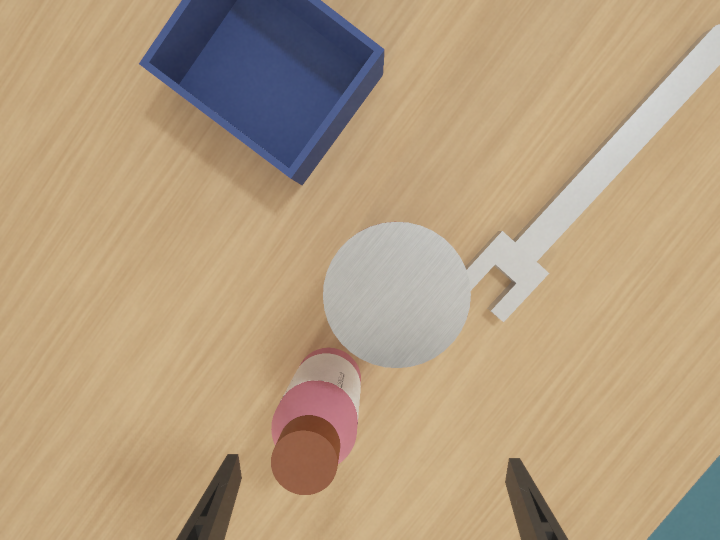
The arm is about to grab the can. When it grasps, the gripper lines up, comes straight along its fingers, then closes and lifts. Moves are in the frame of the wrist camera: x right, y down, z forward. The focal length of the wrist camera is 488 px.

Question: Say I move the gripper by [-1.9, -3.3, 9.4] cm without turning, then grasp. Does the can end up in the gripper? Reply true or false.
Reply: false

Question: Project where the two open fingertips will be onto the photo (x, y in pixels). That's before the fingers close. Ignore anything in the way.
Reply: [248, 327] and [413, 328]

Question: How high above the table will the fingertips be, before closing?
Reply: 6.4 cm

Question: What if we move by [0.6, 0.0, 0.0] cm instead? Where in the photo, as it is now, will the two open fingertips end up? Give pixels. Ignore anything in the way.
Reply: [257, 466] and [524, 470]

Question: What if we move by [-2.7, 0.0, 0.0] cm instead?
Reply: [156, 466] and [422, 470]

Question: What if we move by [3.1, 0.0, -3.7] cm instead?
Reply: [332, 527] and [685, 533]
